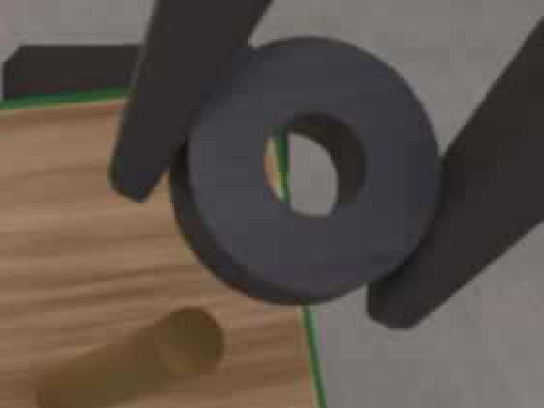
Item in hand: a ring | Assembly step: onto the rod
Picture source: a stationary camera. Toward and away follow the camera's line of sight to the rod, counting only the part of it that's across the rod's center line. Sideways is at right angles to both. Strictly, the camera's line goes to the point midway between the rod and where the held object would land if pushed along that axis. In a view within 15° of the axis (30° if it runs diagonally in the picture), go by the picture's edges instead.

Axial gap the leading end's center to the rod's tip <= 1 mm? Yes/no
no
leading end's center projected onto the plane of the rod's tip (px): (257, 200)
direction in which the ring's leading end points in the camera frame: [-0.20, 0.15, 0.97]
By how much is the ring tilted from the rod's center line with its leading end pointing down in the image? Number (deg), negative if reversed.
2
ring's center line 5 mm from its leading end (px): (304, 171)
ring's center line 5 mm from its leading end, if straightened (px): (308, 172)
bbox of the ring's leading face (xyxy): [167, 60, 408, 306]
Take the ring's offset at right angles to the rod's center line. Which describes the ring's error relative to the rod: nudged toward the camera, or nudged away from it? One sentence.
It's nudged away from the camera.
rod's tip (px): (191, 342)
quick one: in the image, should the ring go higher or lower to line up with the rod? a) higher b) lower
b
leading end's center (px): (289, 182)
